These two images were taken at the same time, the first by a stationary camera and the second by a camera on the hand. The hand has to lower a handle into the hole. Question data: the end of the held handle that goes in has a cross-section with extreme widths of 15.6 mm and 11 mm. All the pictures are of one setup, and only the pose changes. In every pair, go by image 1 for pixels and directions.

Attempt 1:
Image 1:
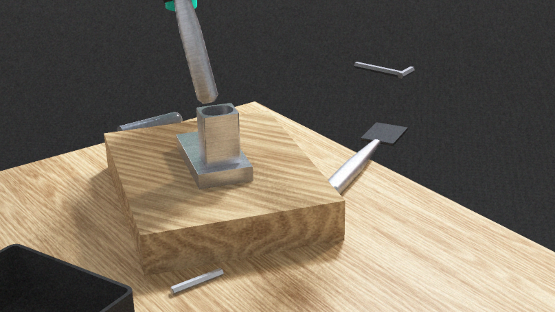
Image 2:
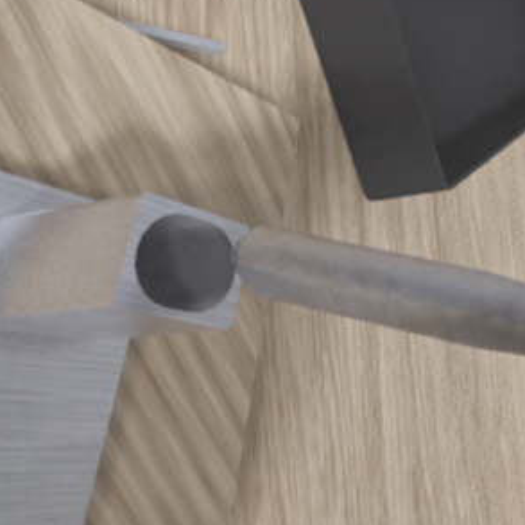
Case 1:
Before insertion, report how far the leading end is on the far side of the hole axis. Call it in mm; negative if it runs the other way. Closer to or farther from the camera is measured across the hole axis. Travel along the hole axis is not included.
-3.1
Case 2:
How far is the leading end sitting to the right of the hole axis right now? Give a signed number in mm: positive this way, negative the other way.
-5.6
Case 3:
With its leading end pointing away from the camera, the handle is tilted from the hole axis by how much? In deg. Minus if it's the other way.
-13
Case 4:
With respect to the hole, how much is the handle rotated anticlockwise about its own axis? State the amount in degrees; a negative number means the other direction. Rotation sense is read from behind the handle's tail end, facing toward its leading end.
-33
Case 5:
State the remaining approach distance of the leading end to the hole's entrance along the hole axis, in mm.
7.9 mm

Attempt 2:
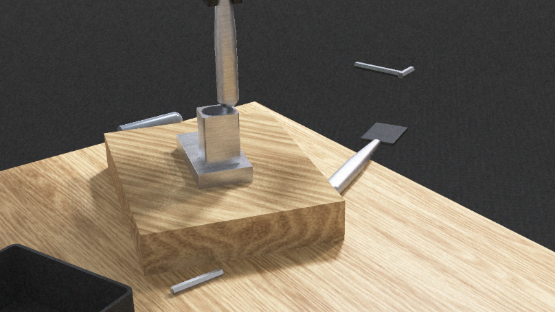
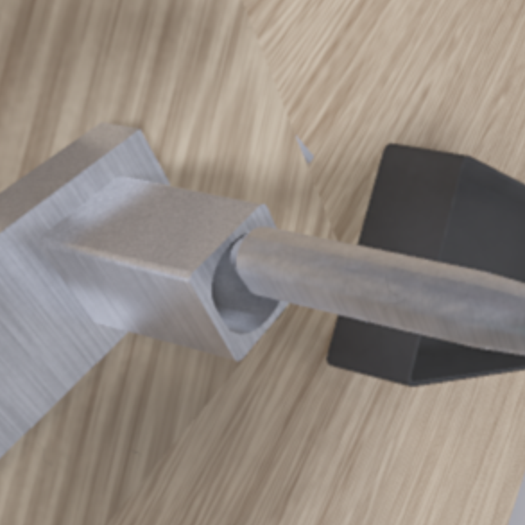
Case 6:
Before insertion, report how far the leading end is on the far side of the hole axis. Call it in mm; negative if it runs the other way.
2.1
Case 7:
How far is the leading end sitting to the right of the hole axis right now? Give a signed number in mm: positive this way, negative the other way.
8.2
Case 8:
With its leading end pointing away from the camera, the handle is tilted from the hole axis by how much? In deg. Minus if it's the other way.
0
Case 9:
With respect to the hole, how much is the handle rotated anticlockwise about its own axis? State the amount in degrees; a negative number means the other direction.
4
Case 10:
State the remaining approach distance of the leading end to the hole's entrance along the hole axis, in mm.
2.4 mm
